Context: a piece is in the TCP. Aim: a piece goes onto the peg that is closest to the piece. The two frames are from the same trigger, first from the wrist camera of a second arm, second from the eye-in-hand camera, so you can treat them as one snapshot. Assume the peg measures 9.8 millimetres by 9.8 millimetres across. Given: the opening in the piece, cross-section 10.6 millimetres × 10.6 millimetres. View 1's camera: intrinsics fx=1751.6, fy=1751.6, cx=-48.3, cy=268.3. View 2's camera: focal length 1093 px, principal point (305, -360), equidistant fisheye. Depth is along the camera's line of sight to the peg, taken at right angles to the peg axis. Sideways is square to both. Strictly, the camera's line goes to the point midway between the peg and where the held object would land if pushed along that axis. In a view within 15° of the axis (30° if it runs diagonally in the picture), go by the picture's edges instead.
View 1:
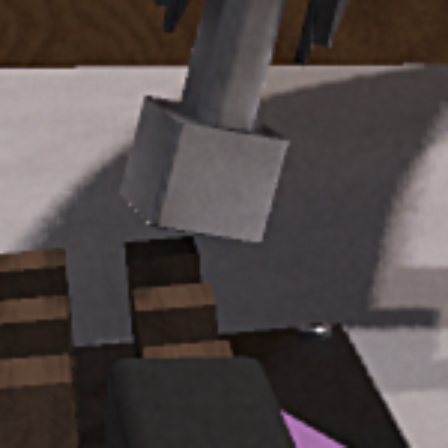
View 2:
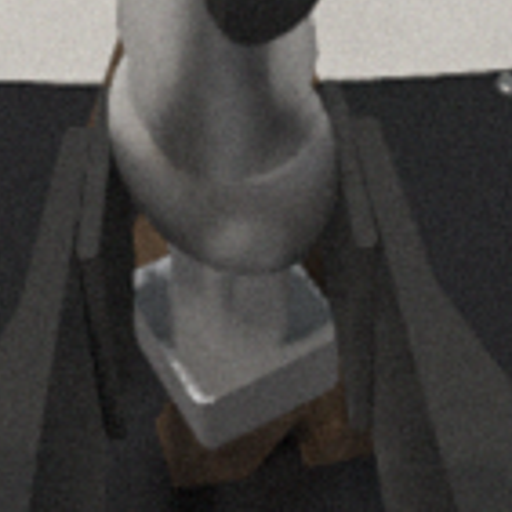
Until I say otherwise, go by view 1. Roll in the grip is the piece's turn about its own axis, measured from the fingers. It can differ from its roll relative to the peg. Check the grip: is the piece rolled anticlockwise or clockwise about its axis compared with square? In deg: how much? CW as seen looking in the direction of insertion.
27° anticlockwise
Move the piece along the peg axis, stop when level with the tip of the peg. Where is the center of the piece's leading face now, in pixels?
(190, 244)
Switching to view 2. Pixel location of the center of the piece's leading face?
(236, 361)
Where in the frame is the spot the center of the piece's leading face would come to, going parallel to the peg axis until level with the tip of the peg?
(226, 374)
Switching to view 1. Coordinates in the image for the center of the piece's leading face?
(188, 219)
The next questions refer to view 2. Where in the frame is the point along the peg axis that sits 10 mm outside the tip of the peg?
(288, 329)
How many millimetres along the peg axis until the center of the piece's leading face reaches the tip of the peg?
3.7 mm
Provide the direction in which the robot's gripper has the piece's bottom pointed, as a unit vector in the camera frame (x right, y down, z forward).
[-0.02, 0.87, 0.49]
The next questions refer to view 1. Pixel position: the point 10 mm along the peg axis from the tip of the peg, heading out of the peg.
(155, 177)
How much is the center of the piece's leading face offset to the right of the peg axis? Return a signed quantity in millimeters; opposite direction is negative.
4.1
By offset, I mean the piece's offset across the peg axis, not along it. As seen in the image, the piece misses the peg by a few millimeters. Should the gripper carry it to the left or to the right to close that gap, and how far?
To the left, 4.1 mm
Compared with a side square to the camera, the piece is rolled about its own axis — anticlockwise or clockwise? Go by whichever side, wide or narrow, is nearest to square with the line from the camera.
Anticlockwise
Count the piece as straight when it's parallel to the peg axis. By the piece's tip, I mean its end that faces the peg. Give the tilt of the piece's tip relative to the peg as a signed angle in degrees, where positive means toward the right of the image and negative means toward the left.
-18°
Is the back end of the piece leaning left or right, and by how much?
Right, 18°
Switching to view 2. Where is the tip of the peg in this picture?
(260, 369)
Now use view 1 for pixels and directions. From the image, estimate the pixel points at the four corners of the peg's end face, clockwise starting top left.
(124, 241), (193, 235), (199, 253), (127, 260)
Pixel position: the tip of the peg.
(160, 247)
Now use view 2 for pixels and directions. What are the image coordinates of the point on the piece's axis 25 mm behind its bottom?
(228, 258)
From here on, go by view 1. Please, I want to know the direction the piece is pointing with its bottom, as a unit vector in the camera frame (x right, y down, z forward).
[-0.21, 0.94, 0.27]
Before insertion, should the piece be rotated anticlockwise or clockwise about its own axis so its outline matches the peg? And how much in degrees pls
14° clockwise
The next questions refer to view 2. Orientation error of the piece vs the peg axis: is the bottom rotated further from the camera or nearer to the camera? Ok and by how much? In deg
13° further
